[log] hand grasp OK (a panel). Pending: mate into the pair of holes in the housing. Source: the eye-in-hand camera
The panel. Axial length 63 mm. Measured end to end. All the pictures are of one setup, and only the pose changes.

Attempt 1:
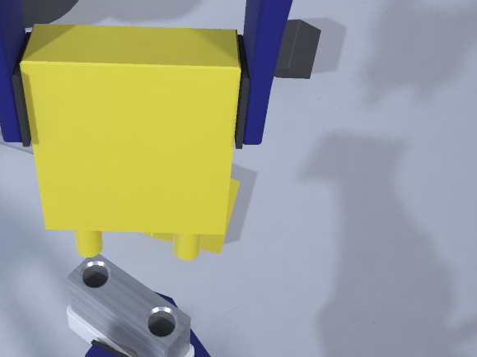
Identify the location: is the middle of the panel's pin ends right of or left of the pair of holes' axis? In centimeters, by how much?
right, 0.33 cm

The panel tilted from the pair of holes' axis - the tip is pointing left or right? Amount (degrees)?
0 degrees

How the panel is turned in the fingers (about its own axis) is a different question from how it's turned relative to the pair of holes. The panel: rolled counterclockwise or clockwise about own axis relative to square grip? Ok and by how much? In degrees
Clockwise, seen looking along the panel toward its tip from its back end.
clockwise, 2 degrees

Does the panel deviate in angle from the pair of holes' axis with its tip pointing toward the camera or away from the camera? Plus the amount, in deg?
0 degrees

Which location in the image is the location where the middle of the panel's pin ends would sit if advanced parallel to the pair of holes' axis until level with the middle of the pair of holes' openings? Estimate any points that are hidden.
(139, 307)

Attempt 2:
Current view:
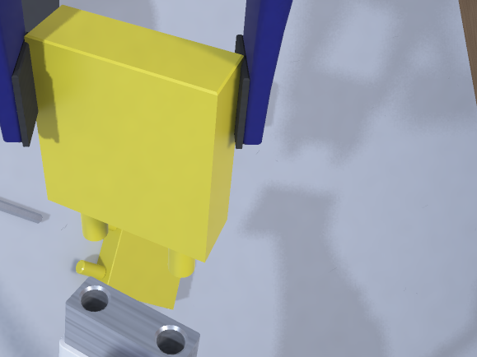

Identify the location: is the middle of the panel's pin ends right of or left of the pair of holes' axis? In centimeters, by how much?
left, 0.02 cm

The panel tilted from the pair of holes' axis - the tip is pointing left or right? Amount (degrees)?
right, 4 degrees

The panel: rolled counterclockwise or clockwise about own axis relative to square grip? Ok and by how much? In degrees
clockwise, 26 degrees

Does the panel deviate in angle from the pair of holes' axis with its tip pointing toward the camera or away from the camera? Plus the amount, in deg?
away, 8 degrees

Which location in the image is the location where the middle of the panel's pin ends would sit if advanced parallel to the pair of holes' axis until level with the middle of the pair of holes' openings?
(131, 318)

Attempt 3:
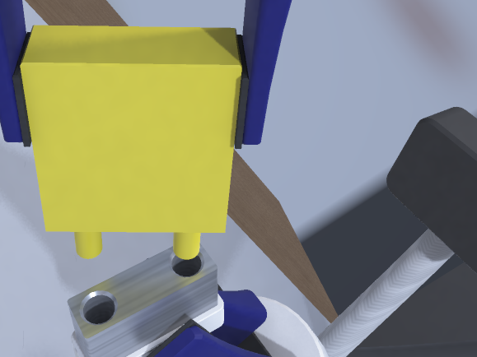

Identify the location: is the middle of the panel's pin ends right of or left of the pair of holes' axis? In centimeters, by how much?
left, 0.03 cm

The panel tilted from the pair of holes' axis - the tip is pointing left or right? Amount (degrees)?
left, 4 degrees

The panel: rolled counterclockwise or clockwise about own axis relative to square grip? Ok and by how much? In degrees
0 degrees

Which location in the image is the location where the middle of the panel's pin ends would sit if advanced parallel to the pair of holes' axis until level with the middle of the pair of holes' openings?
(139, 259)

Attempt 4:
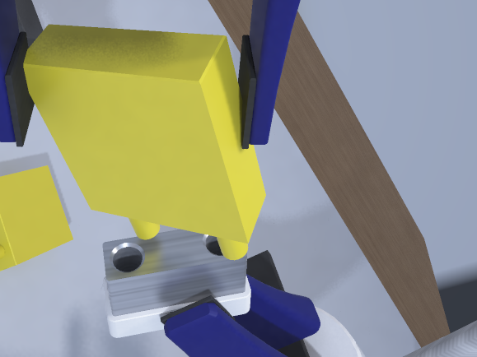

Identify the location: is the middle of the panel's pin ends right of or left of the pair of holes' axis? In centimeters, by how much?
right, 0.43 cm

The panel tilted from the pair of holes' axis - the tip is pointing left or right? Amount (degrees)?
right, 12 degrees

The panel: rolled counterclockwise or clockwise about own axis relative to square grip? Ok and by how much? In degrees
clockwise, 24 degrees

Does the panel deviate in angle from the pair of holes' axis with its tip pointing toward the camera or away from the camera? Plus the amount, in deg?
away, 2 degrees

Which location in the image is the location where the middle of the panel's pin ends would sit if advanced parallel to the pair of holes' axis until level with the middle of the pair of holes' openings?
(190, 251)

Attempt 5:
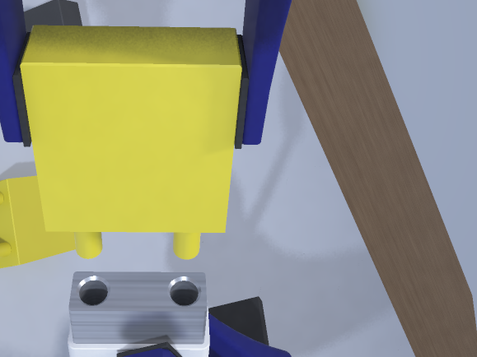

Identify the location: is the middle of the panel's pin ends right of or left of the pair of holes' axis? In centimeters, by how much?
0.00 cm

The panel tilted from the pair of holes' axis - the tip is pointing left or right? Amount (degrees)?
0 degrees

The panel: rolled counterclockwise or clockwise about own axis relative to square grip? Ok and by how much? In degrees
0 degrees

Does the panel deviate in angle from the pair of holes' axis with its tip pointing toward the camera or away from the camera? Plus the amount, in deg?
0 degrees

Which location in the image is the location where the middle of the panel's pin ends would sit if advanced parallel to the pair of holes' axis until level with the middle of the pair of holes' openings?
(138, 290)

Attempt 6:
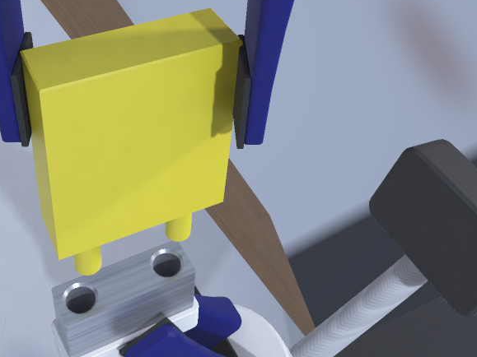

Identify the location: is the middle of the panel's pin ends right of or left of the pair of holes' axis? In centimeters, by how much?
right, 0.27 cm

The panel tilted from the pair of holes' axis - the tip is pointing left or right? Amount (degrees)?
left, 1 degree

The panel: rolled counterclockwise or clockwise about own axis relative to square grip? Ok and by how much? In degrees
counterclockwise, 25 degrees

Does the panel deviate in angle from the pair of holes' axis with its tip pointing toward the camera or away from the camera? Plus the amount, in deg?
away, 1 degree

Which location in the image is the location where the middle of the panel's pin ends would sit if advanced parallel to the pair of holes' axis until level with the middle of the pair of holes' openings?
(134, 275)
